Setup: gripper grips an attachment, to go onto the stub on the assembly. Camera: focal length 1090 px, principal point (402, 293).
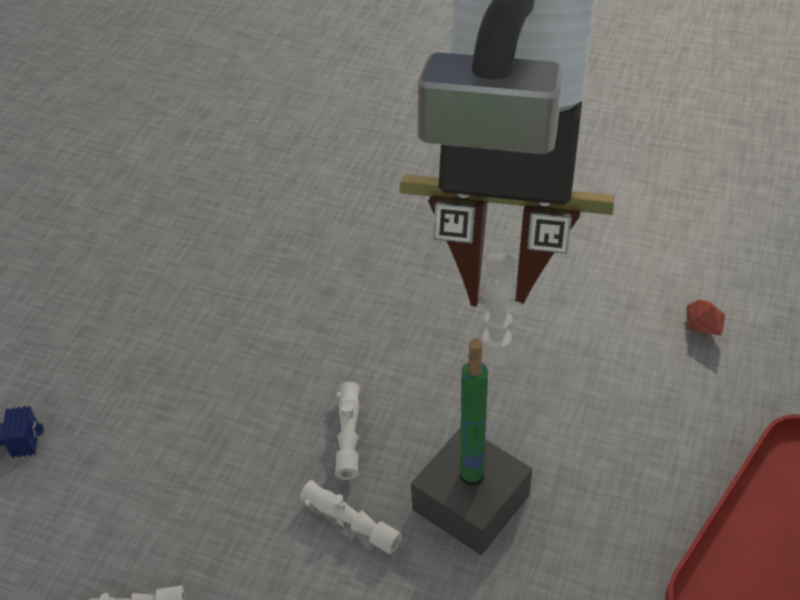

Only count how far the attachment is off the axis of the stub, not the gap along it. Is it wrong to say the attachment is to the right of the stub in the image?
No
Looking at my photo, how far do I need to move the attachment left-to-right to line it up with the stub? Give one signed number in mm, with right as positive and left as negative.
-10.1 mm
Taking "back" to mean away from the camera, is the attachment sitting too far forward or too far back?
too far forward
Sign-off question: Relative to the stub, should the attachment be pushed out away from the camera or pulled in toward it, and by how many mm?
Out away from the camera, 10.6 mm
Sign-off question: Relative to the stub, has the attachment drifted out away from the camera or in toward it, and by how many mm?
In toward the camera, 10.6 mm
